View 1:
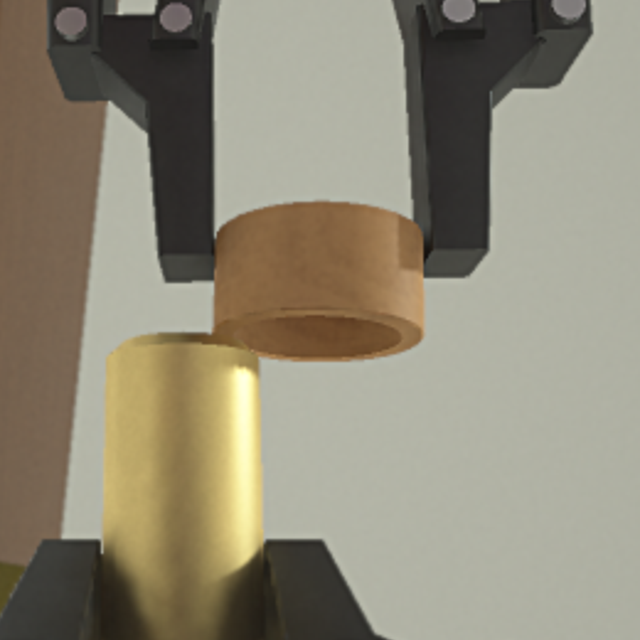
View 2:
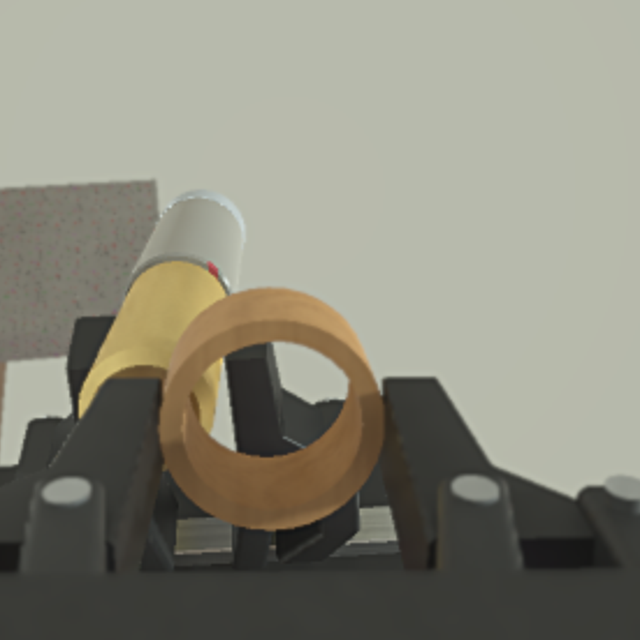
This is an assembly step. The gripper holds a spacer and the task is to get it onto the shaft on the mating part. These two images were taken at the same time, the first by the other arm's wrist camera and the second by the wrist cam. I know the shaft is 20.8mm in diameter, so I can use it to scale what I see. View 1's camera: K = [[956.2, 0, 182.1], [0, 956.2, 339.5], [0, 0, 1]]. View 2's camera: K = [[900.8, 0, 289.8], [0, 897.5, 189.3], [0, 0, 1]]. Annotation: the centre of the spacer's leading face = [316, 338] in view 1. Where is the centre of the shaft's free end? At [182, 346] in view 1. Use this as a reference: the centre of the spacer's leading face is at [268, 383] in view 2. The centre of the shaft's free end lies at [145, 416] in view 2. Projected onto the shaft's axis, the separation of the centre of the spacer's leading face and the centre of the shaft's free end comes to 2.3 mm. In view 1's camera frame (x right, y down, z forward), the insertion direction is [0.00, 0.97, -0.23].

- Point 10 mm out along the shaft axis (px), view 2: [135, 449]
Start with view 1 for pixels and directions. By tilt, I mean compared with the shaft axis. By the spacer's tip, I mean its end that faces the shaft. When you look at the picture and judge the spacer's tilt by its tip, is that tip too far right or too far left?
The tip is too far left.
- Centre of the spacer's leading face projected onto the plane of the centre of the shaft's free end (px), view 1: [317, 354]
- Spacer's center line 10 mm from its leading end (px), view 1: [317, 271]
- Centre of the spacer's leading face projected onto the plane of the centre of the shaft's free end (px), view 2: [268, 376]
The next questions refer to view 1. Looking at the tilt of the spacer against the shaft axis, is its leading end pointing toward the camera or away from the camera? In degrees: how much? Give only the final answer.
Toward, 1°
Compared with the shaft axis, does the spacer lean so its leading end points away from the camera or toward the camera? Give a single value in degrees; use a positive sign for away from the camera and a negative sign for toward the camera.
-1
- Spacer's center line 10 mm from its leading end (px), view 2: [271, 412]
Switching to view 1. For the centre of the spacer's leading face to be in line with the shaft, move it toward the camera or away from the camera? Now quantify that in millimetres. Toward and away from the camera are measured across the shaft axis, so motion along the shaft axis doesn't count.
Toward, 6.6 mm
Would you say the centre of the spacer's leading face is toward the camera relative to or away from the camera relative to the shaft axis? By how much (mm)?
Away, 6.6 mm
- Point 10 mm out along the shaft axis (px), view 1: [182, 275]
